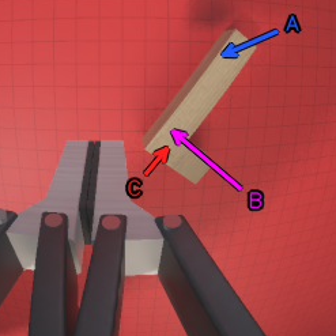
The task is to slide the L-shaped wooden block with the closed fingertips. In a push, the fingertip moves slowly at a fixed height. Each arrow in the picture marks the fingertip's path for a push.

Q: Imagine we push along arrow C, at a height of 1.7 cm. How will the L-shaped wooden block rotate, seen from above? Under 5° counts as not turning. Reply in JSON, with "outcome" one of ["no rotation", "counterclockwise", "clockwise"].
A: {"outcome": "no rotation"}
